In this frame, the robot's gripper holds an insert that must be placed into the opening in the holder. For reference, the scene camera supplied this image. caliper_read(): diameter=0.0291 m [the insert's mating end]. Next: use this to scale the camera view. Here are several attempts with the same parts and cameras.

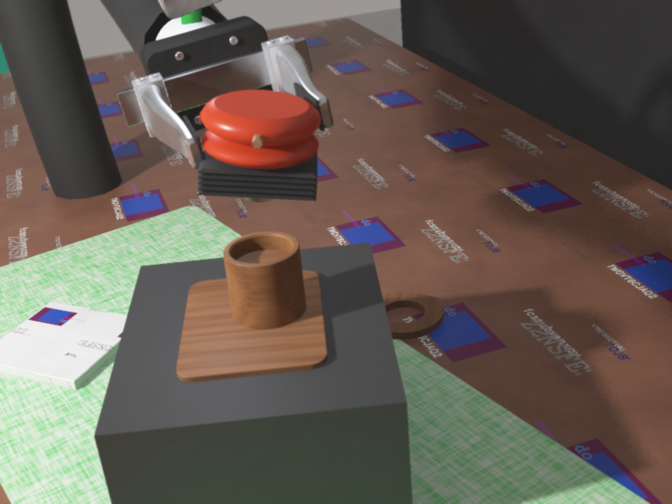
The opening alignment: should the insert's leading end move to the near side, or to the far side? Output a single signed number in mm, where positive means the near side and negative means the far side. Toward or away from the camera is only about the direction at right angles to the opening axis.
-2
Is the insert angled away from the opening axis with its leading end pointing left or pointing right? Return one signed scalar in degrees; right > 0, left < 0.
-8
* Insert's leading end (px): [259, 196]
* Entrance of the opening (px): [261, 247]

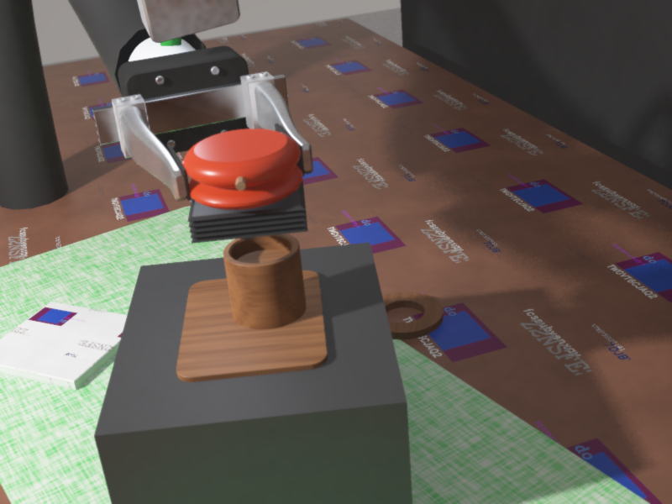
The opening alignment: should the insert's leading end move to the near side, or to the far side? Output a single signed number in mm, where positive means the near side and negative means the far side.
-4
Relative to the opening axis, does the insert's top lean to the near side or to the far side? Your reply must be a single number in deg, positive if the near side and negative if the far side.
0
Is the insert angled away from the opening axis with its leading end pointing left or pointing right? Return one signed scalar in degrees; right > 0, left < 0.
0
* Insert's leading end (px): [252, 233]
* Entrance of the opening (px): [261, 247]

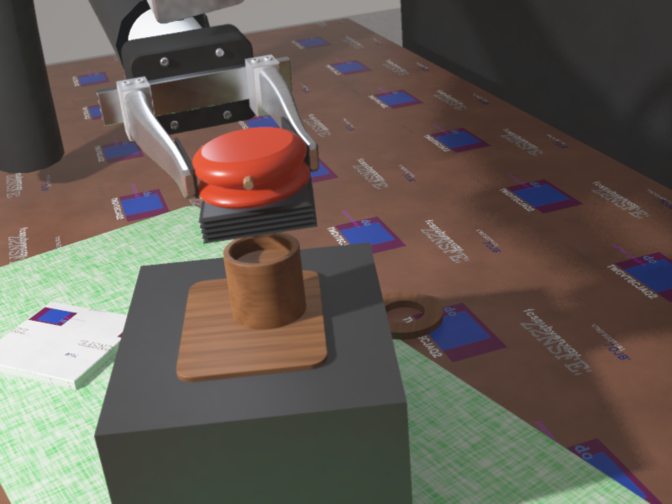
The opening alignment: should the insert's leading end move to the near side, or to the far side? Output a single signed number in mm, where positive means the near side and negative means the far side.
1
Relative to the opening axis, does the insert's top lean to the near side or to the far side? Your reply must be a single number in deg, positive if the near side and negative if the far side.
0
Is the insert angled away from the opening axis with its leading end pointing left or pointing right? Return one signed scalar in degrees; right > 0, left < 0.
3
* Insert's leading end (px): [263, 230]
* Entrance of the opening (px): [261, 247]

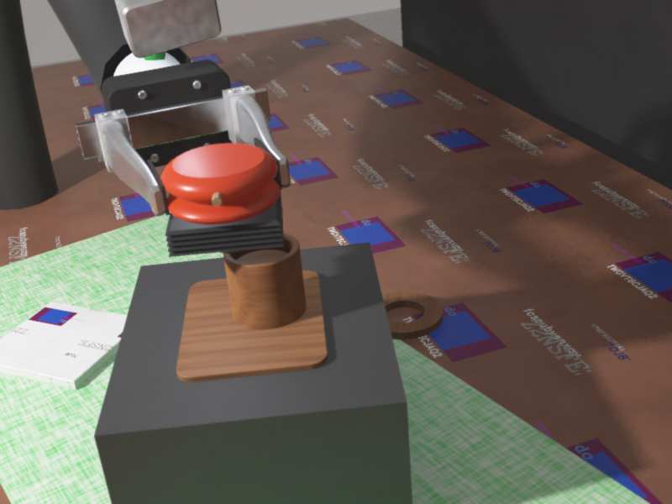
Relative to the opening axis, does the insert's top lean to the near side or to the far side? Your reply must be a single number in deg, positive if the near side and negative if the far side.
0
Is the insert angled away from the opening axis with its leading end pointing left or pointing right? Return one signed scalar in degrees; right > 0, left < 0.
-1
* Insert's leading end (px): [230, 246]
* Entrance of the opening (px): [261, 247]
